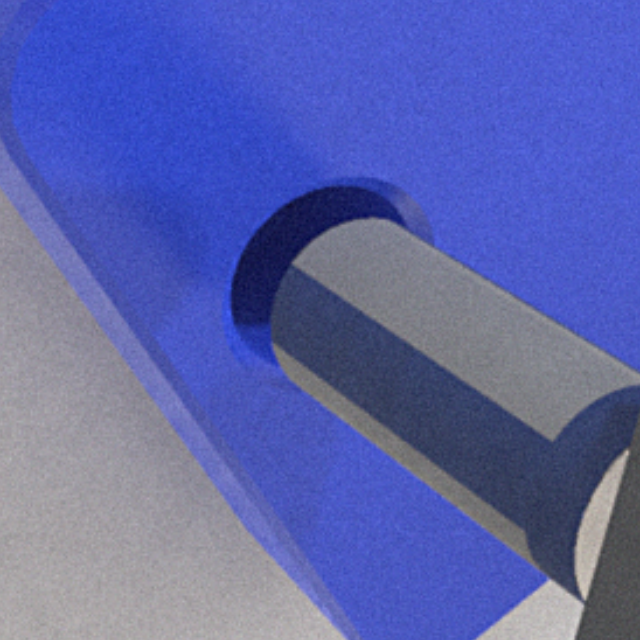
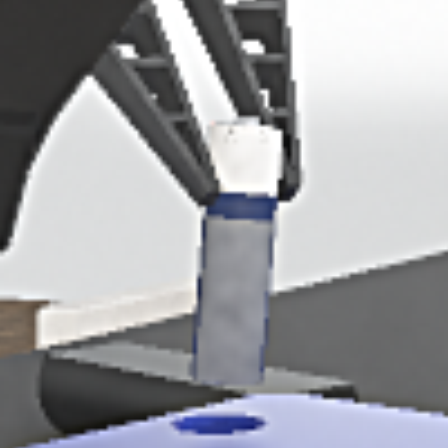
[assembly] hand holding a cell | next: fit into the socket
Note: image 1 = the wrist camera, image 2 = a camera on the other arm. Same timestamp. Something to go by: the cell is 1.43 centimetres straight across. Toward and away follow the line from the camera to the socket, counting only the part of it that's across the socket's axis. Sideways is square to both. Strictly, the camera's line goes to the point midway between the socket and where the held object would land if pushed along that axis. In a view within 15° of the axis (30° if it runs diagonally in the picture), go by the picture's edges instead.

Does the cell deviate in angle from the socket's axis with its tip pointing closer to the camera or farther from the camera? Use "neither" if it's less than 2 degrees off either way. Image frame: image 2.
neither
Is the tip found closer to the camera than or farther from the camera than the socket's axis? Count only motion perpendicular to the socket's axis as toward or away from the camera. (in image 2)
Farther
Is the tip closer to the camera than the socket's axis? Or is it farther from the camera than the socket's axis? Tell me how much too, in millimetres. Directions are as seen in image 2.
Farther, 3.5 mm
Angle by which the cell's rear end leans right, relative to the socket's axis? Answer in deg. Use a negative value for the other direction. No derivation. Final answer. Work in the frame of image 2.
+6
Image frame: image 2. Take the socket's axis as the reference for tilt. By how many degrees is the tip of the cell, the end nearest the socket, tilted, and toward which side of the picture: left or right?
6° to the left
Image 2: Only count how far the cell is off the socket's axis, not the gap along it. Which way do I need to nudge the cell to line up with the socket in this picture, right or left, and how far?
Left, 1.8 mm
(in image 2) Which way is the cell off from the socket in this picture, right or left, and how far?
Right, 1.8 mm
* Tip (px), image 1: (354, 308)
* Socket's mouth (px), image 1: (332, 286)
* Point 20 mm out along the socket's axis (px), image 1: (470, 409)
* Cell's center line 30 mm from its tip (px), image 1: (596, 474)
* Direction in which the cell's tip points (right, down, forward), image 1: [-0.65, -0.41, 0.64]
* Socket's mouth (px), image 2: (217, 423)
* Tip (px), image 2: (226, 380)
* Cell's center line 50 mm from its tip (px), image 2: (245, 125)
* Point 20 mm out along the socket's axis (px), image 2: (216, 322)
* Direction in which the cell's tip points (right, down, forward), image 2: [-0.06, 0.99, 0.09]
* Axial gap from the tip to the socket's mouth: 8.0 mm
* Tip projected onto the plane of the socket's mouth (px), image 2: (226, 419)
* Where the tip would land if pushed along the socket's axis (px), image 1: (302, 261)
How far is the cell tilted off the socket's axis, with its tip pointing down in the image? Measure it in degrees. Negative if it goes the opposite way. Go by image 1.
+5
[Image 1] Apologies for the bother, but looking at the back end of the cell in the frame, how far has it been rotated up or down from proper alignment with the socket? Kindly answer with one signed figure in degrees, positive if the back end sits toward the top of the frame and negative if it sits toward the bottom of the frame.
+5°
